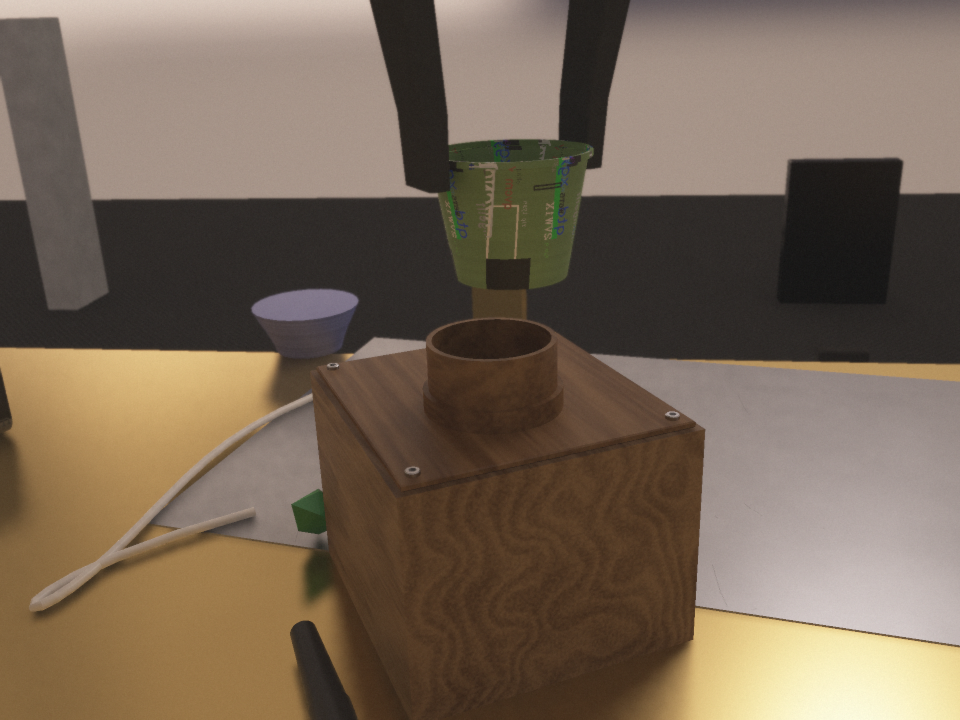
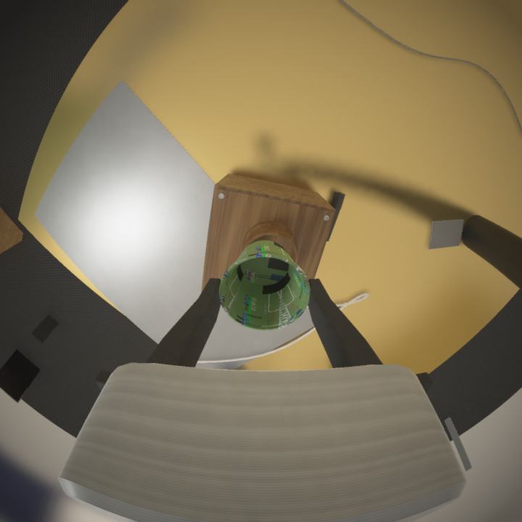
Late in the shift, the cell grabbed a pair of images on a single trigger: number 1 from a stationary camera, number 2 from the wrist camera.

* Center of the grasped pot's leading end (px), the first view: [511, 274]
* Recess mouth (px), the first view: [491, 338]
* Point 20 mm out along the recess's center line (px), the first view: [489, 281]
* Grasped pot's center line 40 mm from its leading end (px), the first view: [508, 151]
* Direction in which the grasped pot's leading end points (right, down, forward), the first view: [0.03, 0.94, 0.35]
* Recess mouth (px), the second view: [270, 258]
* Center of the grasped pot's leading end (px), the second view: [264, 264]
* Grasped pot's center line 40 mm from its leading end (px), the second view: [264, 295]
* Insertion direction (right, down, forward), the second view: [0.02, -0.44, 0.90]
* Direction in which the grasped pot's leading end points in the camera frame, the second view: [0.02, -0.44, 0.90]
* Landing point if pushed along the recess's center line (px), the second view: [264, 251]
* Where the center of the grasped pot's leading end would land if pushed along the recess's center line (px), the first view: [513, 340]

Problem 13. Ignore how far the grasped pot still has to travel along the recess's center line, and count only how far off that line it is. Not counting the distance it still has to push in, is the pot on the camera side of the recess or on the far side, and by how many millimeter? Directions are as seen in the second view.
On the camera side, 7 mm.

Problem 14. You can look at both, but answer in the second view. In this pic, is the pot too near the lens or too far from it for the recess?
Too near

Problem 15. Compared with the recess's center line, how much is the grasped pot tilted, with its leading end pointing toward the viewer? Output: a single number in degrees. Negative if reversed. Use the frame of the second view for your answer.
0
